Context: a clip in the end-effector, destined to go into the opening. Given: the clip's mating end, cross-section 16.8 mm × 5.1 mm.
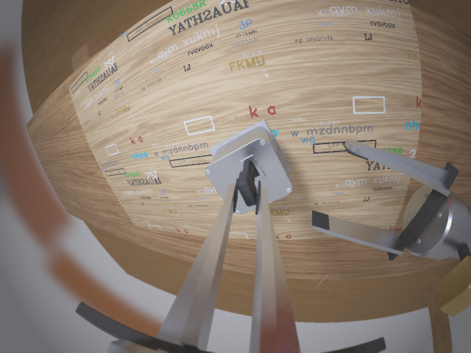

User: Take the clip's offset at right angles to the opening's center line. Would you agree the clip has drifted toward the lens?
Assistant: Yes

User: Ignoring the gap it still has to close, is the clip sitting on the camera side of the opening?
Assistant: Yes

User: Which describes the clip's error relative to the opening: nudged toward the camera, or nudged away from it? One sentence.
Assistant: It's nudged toward the camera.

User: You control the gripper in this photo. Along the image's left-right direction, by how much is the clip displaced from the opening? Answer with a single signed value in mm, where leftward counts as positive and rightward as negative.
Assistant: +3.4 mm

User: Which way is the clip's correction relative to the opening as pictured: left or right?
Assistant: Right

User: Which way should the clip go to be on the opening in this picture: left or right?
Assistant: right

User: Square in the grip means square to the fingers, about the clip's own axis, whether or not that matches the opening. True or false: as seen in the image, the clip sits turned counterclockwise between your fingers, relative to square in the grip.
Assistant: True

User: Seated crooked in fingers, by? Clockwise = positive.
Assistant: -27°

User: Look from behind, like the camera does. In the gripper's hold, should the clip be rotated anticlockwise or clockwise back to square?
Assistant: It should be rotated clockwise by 27 degrees.

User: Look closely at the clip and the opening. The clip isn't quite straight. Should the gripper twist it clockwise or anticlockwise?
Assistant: anticlockwise

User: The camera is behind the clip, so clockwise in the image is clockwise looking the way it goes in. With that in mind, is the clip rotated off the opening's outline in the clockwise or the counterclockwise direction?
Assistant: It's rotated off in the clockwise direction.

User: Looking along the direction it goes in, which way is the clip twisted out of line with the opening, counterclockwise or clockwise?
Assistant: It's twisted 8° clockwise out of line.
